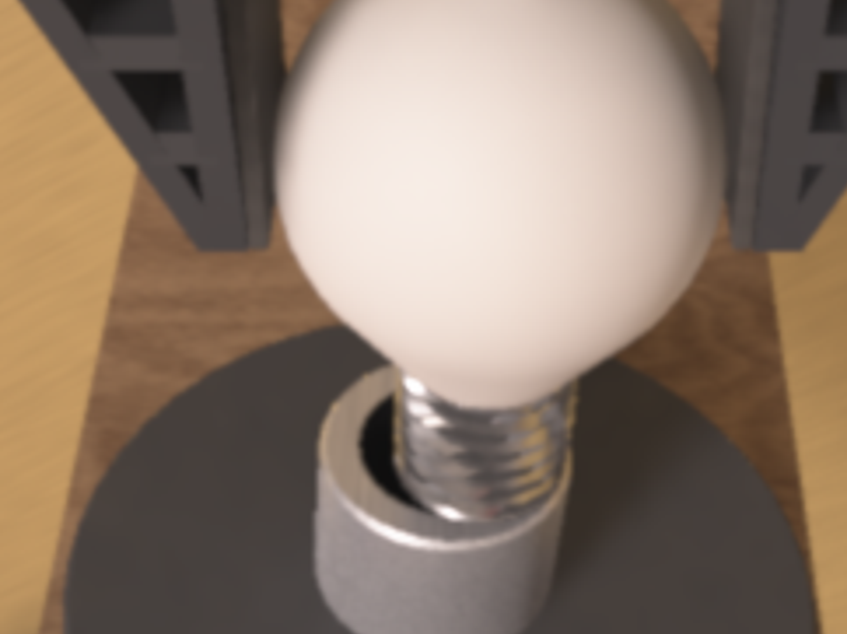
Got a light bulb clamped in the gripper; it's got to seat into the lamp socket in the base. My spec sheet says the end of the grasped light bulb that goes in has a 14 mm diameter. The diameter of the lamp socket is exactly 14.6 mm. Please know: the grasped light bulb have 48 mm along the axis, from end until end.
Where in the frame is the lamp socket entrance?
(446, 446)

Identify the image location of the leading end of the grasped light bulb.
(481, 461)

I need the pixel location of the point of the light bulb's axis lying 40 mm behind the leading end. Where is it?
(506, 66)

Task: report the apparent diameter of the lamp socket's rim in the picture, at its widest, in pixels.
177 px

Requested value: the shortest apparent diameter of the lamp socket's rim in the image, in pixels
134 px

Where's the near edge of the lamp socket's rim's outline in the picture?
(438, 515)

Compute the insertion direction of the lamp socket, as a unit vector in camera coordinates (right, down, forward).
[-0.09, 0.74, 0.66]

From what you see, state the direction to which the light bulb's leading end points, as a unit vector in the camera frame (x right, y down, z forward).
[-0.05, 0.75, 0.66]

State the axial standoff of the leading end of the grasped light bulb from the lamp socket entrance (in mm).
1.6 mm

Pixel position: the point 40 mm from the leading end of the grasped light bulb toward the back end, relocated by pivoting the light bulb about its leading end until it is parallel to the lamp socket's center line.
(530, 68)

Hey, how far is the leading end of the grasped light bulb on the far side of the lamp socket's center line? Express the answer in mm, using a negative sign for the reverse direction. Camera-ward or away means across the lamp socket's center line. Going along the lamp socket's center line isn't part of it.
-2.6

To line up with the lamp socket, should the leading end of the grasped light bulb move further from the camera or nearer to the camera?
Further

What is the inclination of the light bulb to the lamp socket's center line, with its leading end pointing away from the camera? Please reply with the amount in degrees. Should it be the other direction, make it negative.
0.0

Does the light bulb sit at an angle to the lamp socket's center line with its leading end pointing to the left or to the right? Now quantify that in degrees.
Right, 2.4 deg

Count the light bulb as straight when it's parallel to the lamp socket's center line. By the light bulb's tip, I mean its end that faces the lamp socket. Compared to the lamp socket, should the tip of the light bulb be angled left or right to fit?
Left.
